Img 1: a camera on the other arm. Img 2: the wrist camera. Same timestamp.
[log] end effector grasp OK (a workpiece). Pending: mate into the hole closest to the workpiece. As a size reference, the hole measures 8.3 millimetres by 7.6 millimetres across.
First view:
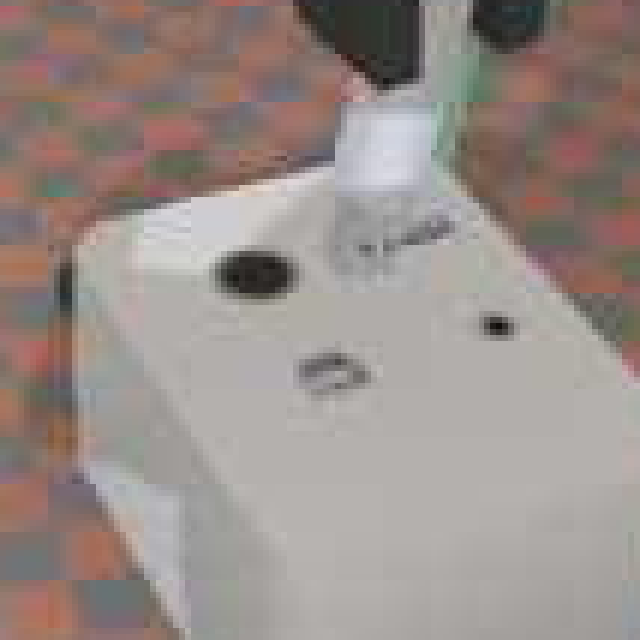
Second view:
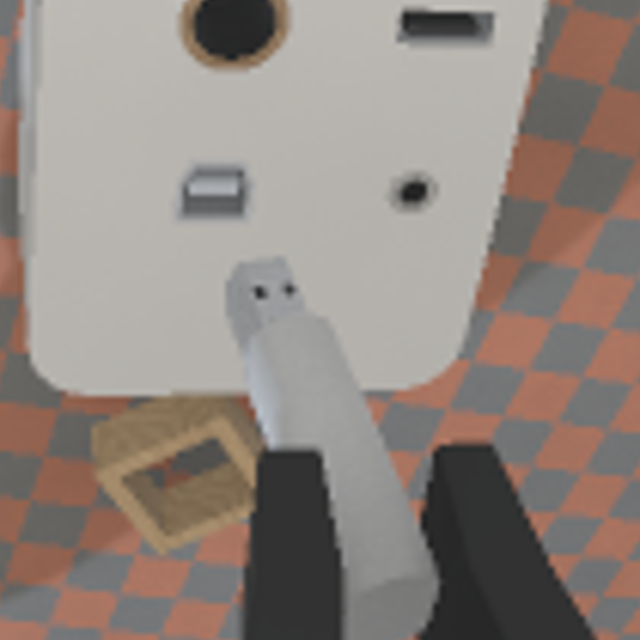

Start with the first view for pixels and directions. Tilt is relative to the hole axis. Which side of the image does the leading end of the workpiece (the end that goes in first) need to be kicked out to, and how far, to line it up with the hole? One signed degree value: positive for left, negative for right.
-8.9°
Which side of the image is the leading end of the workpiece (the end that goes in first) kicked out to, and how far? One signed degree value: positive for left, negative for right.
8.9°
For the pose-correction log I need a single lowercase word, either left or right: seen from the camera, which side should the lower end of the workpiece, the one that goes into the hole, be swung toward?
right
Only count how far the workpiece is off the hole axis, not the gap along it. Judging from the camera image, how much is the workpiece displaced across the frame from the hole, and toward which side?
2 mm toward the right
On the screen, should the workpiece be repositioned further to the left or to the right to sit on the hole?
It should be repositioned further to the left.
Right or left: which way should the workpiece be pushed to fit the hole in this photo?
It should be pushed to the left.
